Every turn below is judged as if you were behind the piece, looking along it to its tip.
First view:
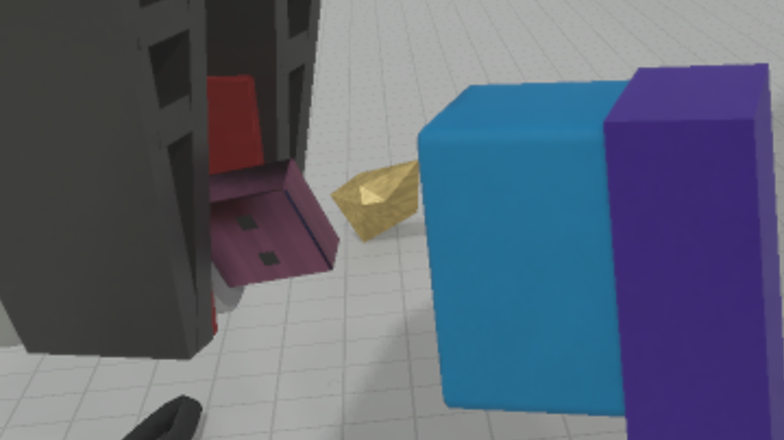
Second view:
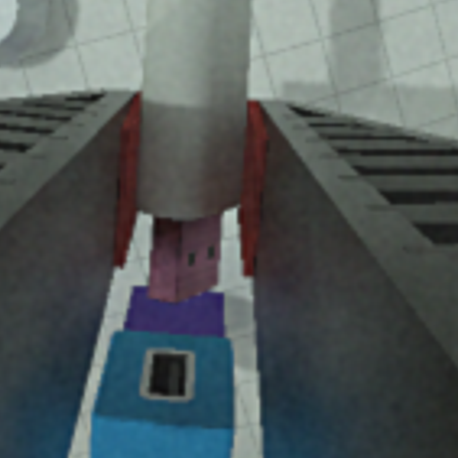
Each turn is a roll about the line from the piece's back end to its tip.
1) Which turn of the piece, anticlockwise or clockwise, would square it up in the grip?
anticlockwise
